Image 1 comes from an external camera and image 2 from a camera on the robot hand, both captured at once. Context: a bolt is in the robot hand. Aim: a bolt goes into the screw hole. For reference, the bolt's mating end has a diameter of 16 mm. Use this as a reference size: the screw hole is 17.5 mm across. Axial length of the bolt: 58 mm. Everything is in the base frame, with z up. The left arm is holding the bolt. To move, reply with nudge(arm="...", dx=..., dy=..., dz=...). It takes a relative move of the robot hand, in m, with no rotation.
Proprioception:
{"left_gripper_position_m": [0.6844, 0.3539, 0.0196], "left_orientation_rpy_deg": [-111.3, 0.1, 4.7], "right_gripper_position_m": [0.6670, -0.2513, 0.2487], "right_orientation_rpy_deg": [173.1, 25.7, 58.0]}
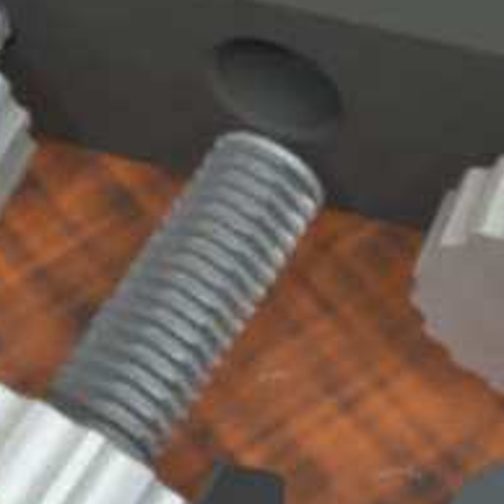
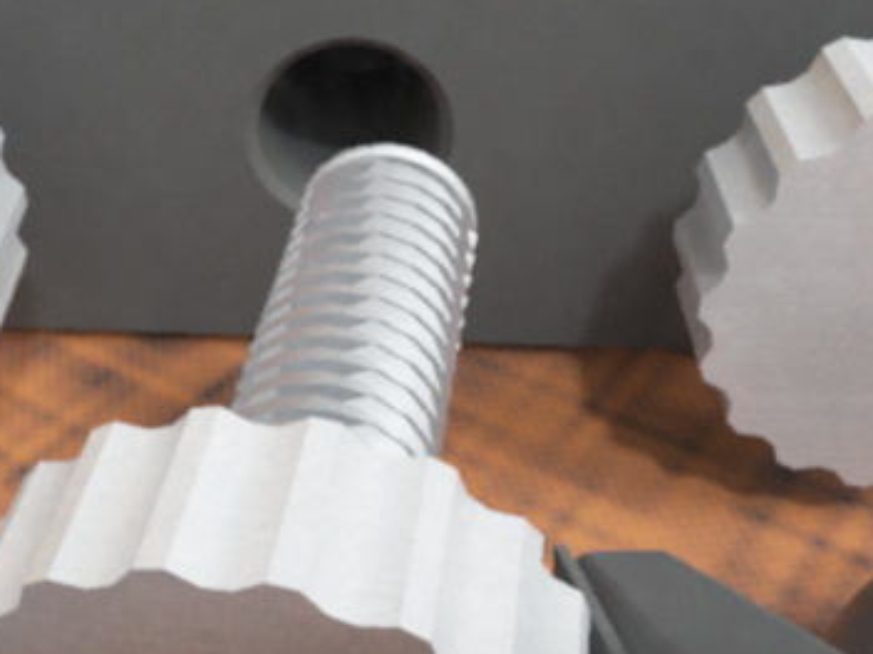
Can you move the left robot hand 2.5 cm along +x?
nudge(arm="left", dx=0.0250, dy=0.0000, dz=0.0000)
